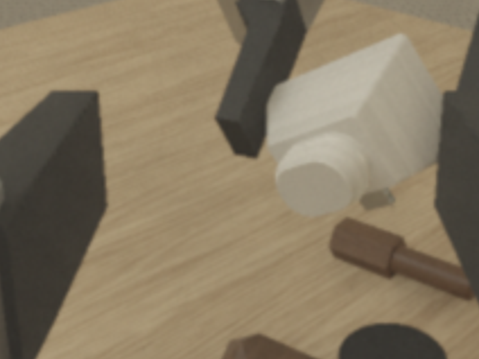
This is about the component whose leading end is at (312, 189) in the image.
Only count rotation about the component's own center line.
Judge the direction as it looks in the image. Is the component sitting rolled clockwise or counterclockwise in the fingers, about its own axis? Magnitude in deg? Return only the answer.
31.2° counterclockwise
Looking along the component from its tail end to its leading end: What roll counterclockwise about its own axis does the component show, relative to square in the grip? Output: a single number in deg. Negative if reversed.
-31.2
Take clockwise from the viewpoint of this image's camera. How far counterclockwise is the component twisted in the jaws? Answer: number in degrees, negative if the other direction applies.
31.2
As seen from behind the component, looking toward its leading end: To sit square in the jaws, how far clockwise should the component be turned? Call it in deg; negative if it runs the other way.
-31.2
